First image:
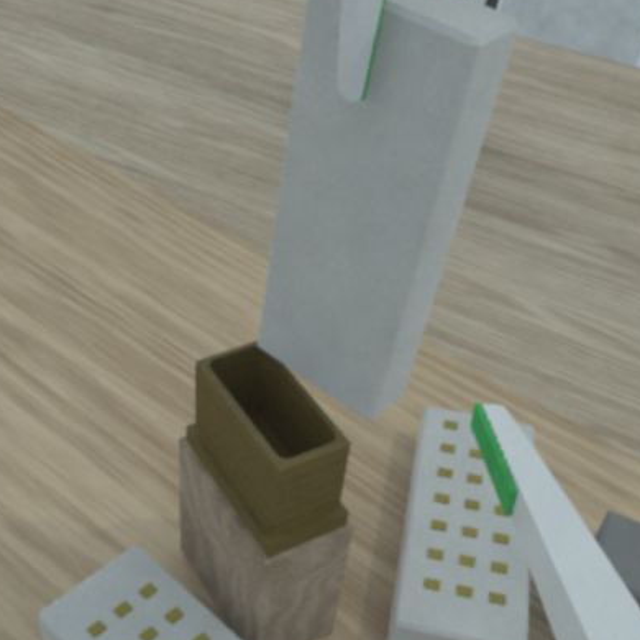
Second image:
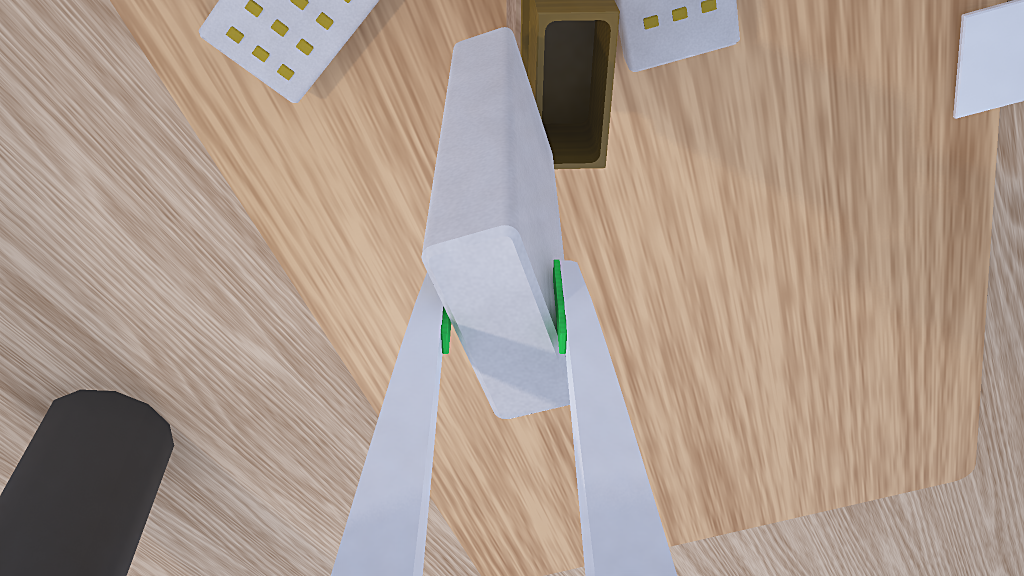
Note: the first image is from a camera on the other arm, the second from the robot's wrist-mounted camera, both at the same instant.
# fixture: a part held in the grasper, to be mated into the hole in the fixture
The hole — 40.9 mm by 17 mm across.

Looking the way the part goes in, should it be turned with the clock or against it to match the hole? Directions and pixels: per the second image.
With it
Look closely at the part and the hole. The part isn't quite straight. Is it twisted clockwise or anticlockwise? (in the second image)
anticlockwise
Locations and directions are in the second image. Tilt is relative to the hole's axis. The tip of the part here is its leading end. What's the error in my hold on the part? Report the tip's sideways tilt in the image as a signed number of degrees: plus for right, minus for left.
2°
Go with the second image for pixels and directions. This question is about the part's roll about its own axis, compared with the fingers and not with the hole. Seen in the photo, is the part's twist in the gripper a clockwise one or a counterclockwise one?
It's a counterclockwise twist.
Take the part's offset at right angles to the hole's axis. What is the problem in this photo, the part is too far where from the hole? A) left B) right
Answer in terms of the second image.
A
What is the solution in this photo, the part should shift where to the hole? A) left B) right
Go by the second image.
B
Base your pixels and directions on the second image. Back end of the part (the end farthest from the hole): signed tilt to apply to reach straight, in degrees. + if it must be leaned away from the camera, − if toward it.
2°
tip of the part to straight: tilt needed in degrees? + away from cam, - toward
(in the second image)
-2°
